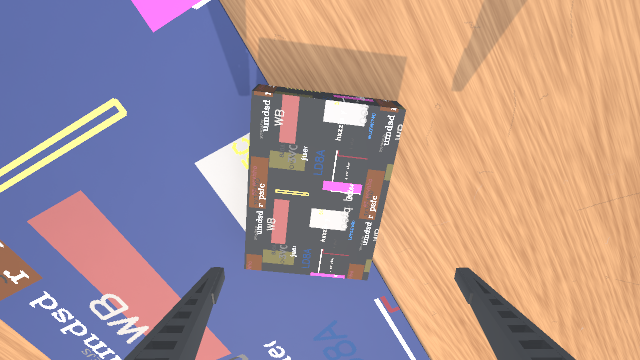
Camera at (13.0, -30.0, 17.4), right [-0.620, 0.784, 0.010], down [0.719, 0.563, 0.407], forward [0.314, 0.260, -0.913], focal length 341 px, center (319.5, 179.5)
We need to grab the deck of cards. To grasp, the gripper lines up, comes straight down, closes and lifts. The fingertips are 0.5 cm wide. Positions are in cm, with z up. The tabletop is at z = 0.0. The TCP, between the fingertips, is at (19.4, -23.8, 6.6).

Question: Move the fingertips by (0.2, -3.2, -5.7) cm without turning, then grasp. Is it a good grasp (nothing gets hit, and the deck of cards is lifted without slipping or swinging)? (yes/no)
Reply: no

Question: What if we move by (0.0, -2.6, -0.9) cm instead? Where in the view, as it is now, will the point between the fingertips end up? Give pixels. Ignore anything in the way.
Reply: (289, 226)

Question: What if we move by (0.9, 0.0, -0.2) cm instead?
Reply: (326, 283)
